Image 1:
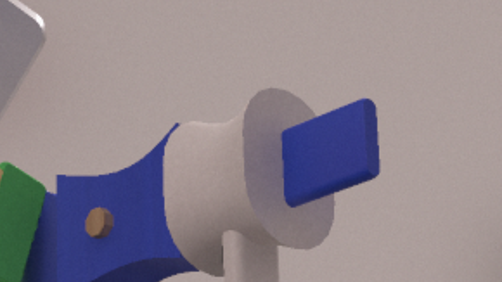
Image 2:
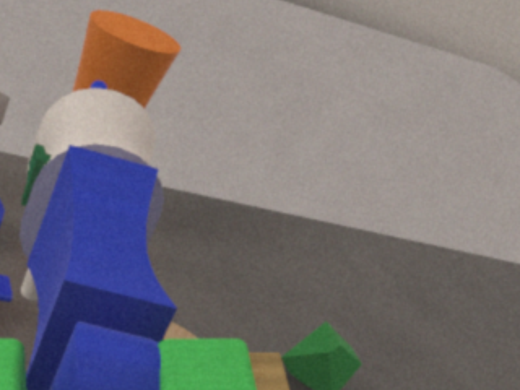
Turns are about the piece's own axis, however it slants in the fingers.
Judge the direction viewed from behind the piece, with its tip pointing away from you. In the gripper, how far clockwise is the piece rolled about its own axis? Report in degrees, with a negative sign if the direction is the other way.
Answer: 18
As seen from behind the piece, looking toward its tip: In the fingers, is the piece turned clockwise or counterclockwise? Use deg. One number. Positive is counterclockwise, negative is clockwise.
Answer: -18
